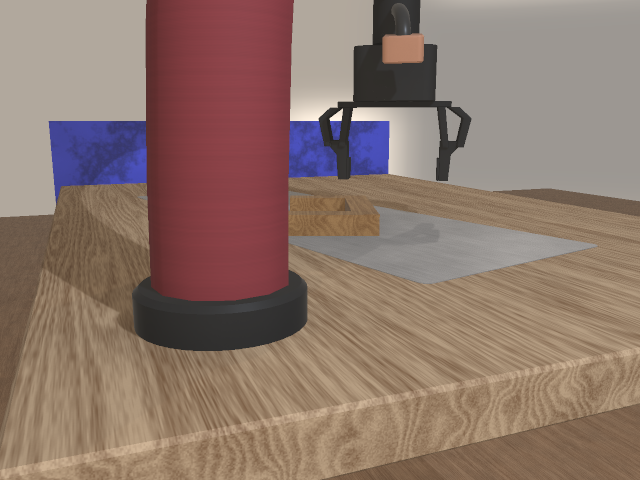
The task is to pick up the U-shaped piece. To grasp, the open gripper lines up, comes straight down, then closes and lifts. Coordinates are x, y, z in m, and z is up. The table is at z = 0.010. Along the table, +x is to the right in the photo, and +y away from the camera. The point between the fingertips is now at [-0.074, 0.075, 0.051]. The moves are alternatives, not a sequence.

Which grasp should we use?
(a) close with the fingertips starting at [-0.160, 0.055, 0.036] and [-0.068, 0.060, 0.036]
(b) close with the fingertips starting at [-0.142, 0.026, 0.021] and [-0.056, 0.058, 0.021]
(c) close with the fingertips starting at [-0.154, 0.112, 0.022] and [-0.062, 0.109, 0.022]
(b)

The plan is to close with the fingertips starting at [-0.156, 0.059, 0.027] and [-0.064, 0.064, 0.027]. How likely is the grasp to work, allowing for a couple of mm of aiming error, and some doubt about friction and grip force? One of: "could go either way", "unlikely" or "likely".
could go either way

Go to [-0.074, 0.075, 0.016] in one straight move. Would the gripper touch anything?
Yes.
